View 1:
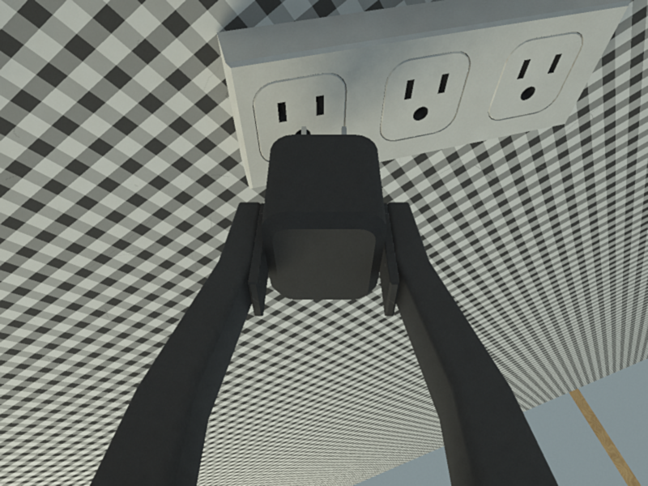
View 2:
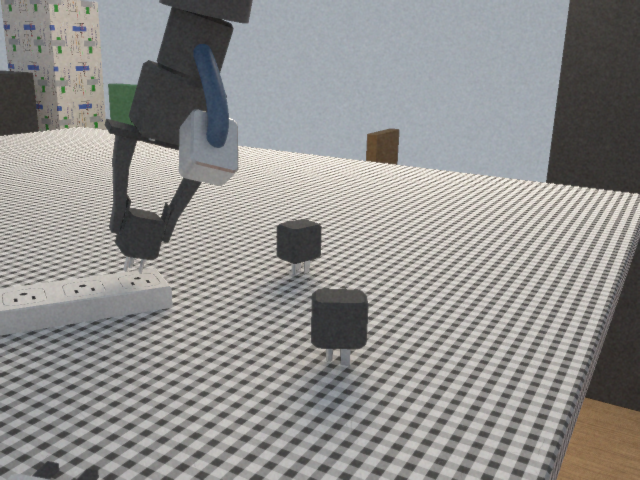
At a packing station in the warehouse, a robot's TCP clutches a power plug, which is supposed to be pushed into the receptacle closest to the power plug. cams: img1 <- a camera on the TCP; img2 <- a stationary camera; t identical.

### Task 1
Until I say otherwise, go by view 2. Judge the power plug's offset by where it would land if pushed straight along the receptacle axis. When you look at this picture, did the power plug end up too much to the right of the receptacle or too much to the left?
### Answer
left
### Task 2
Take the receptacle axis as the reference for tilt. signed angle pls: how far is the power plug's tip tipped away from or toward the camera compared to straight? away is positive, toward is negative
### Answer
-3°
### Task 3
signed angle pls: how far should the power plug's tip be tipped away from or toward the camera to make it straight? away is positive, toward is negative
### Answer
+3°
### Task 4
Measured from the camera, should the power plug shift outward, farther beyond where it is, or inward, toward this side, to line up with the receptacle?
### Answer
Inward
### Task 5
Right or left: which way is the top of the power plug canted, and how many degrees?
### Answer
Right, 16 degrees
